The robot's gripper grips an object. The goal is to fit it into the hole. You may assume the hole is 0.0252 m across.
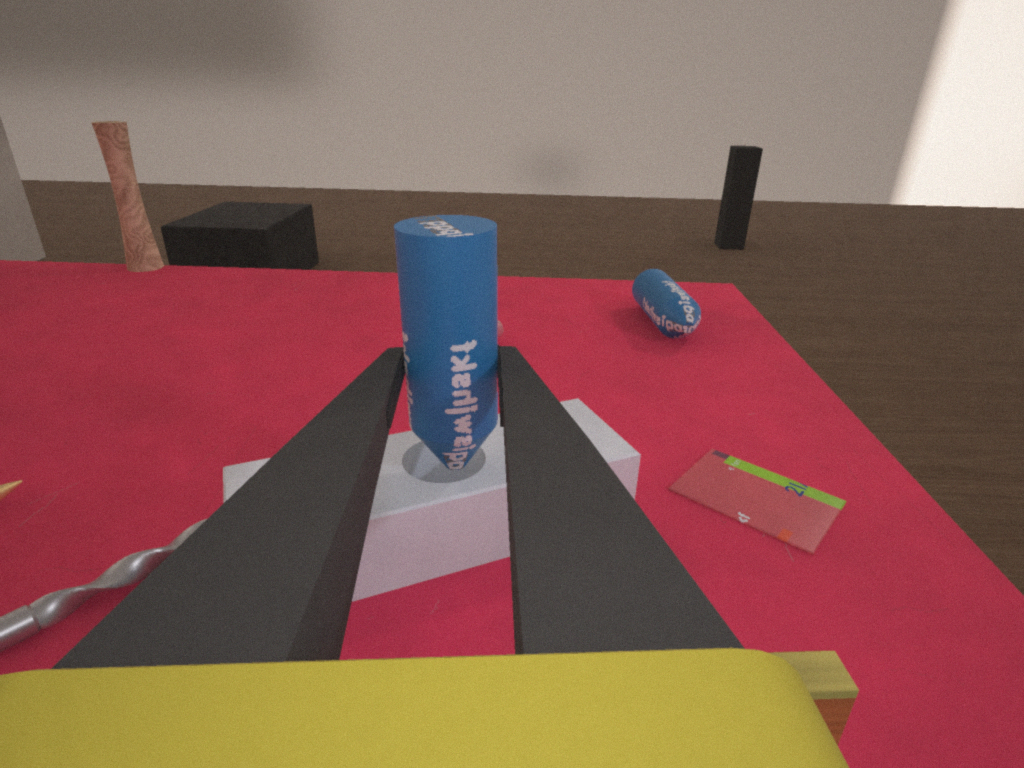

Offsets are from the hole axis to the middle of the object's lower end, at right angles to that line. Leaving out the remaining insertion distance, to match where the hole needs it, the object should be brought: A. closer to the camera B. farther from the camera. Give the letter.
B
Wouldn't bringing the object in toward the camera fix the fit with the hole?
No
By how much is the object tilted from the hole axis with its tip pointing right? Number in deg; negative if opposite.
1
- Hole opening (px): [444, 458]
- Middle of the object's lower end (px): [455, 464]
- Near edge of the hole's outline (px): [444, 483]
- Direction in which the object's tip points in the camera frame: [-0.01, 0.90, 0.45]
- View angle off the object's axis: 56°
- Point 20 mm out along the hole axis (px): [442, 400]
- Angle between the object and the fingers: 90°
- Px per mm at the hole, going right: 3.3
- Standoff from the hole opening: 1.3 mm
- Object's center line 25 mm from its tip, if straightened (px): [453, 388]
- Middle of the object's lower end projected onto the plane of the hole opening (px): [455, 468]
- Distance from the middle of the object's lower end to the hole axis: 6.3 mm
